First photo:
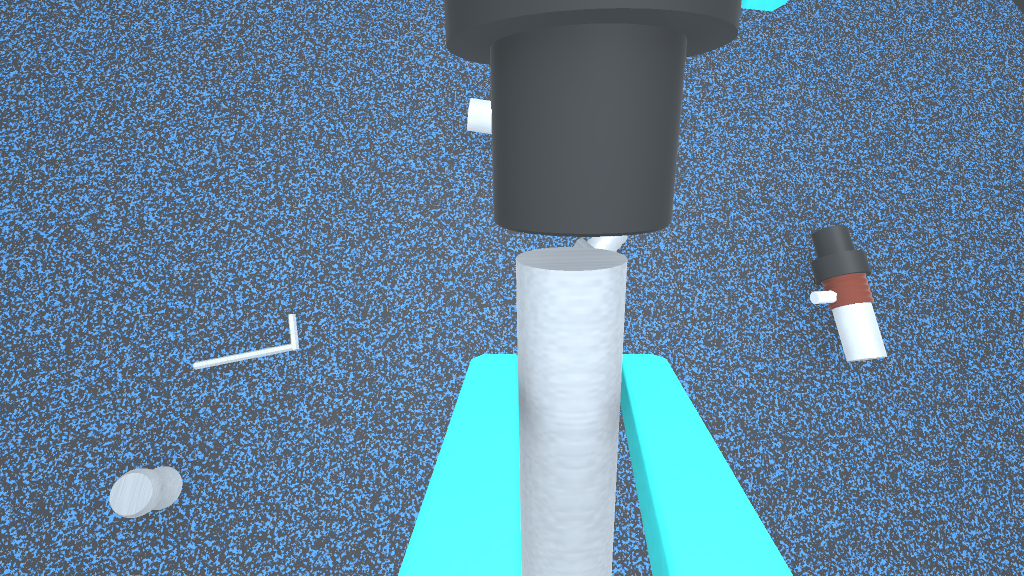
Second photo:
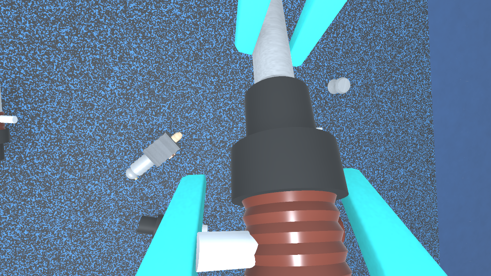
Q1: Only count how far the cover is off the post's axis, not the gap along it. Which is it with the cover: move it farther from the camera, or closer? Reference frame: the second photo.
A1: Move it farther from the camera, 1 mm.

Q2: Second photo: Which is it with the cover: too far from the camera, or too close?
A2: Too close to the camera, 1 mm.
